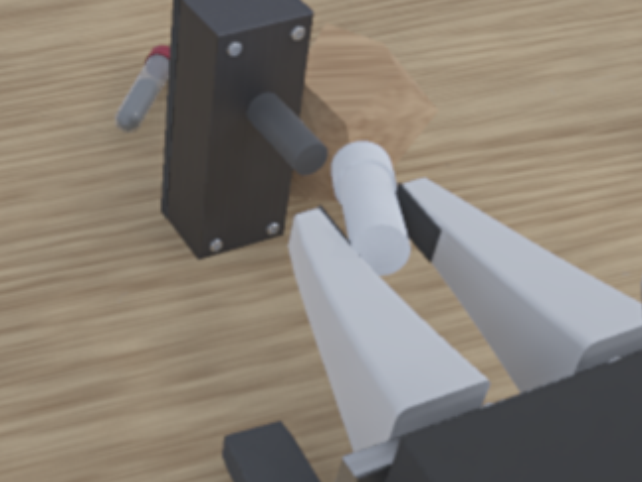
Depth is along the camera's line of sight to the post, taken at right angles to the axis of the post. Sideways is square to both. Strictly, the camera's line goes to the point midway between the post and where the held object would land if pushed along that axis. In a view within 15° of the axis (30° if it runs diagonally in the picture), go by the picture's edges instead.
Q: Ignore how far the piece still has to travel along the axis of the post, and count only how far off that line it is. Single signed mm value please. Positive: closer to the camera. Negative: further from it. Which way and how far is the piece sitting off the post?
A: -9.1
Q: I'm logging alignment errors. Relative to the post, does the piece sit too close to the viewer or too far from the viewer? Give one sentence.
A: It sits too far from the viewer.
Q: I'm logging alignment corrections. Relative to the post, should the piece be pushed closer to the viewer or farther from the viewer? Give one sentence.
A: It should be pushed closer to the viewer.
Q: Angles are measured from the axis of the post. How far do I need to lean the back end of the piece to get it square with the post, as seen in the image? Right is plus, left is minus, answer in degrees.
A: 12°
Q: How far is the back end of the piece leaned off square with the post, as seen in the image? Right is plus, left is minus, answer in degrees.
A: -12°
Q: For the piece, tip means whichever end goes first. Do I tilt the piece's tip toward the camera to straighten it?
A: Yes.
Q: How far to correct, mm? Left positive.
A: 8.4 mm
